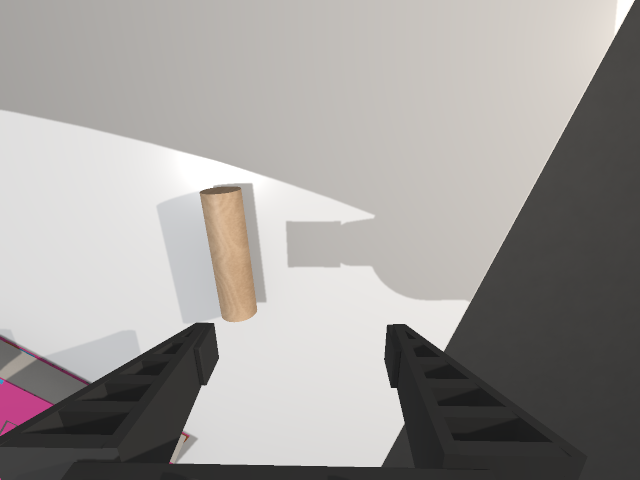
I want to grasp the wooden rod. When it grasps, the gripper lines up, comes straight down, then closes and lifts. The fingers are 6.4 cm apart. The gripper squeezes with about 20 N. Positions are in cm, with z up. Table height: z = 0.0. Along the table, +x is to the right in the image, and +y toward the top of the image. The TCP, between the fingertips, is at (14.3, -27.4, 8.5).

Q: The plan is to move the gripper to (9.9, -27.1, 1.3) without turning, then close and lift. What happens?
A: It's held firmly, and lifts cleanly.
